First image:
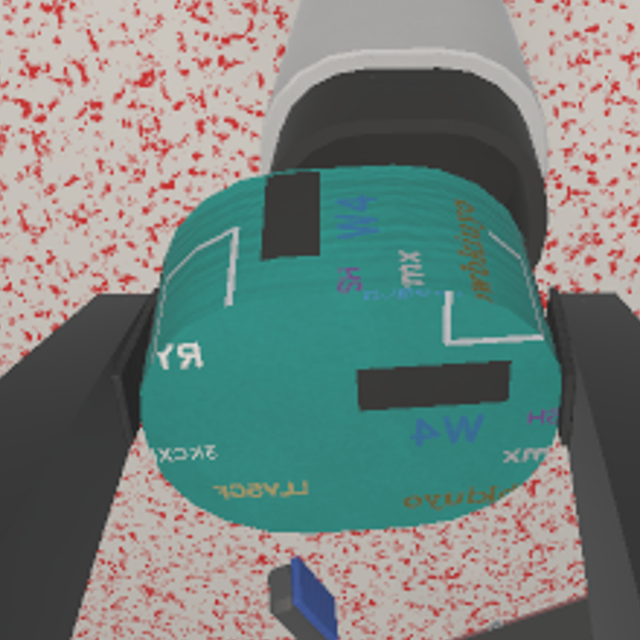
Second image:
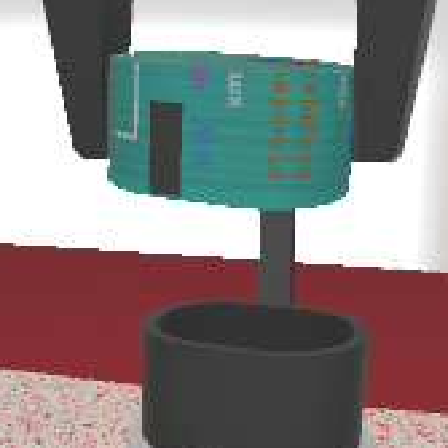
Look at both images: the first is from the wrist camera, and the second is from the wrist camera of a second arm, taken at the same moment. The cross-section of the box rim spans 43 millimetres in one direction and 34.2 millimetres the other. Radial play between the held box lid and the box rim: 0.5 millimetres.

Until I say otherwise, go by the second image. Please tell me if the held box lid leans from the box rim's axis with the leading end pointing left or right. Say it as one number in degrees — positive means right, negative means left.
-1
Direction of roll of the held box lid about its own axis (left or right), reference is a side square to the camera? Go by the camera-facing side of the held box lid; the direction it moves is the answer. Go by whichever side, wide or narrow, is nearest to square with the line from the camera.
Left
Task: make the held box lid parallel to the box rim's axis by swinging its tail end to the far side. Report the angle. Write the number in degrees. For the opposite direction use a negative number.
7
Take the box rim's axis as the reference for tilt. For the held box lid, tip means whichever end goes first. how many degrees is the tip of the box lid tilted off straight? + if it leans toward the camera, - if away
-7°
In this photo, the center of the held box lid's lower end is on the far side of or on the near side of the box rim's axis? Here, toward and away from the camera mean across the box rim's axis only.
Far side
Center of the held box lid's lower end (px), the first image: [346, 292]
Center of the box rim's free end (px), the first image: [405, 224]
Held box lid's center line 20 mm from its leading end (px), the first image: [351, 405]
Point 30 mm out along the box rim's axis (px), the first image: [408, 339]
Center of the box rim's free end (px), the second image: [255, 324]
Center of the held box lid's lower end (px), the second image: [228, 181]
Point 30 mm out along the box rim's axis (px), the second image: [260, 164]
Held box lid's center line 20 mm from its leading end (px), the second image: [233, 76]
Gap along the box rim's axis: 0.0261 m
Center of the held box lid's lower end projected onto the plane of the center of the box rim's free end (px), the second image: [225, 314]
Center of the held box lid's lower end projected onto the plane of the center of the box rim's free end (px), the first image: [353, 198]
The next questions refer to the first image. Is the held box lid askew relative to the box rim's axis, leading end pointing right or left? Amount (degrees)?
Left, 4°
